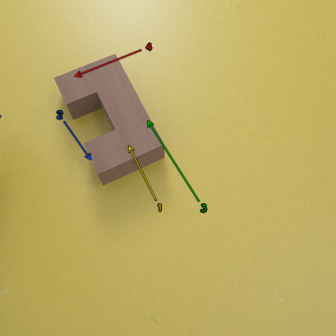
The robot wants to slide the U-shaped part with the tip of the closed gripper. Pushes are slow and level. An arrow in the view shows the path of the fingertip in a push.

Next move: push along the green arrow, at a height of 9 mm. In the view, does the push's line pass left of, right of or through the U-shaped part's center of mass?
Right of it

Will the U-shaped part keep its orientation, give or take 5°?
No
